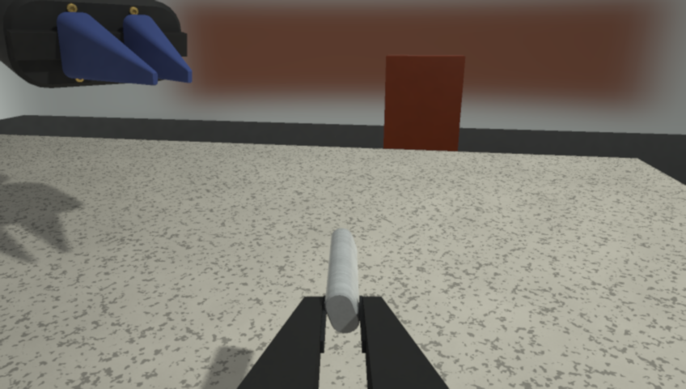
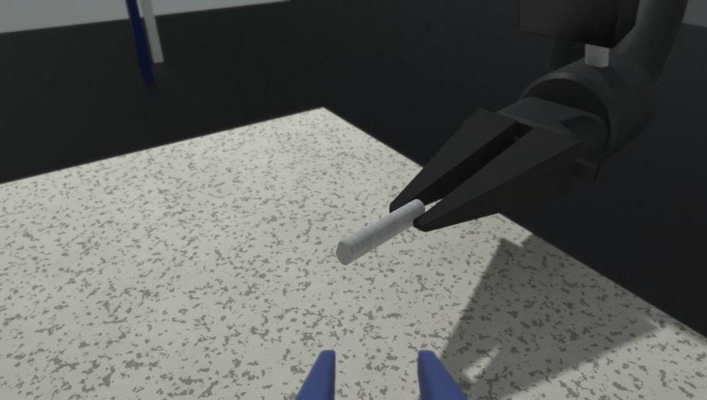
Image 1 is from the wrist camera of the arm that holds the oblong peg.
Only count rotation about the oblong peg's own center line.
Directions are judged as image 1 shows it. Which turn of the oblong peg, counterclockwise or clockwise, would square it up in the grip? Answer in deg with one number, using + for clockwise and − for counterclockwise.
18
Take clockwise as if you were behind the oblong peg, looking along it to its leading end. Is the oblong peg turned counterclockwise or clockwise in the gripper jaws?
Counterclockwise
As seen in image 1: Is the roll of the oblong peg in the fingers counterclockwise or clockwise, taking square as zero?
Counterclockwise
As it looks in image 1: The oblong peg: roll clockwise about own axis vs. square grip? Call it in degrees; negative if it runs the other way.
-18
